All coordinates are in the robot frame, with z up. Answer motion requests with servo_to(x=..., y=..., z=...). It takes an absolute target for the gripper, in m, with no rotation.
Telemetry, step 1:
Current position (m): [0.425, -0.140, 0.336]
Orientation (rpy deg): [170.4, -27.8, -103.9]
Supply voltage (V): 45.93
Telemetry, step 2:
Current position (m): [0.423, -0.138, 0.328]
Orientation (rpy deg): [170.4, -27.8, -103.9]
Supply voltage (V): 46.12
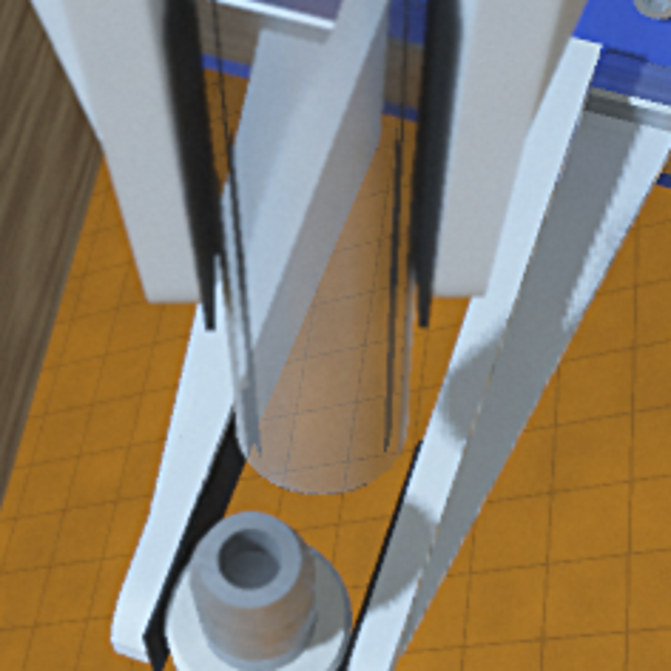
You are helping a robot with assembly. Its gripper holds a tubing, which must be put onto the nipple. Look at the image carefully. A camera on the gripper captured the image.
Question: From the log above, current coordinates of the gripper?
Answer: [0.423, -0.138, 0.328]

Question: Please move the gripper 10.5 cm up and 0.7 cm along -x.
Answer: servo_to(x=0.416, y=-0.138, z=0.433)

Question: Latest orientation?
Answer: [170.4, -27.8, -103.9]

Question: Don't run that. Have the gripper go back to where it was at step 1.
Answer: servo_to(x=0.425, y=-0.140, z=0.336)
